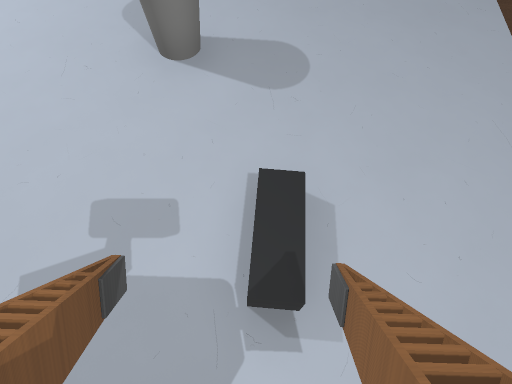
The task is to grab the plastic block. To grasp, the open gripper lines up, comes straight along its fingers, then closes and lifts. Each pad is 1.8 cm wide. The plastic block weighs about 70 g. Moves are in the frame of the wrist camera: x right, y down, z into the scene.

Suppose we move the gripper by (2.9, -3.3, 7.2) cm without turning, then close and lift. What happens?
It's held firmly, and lifts cleanly.

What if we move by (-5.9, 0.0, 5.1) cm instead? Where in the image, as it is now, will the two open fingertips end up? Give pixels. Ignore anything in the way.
(67, 251) and (216, 256)

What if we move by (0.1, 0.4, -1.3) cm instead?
(115, 290) and (339, 298)

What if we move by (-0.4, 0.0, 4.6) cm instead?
(152, 252) and (305, 258)

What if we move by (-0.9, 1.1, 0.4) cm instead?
(111, 294) and (309, 301)

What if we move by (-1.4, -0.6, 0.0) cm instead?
(95, 259) and (299, 266)

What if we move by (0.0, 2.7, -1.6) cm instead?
(109, 348) and (339, 356)

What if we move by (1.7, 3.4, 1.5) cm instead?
(172, 332) and (355, 338)
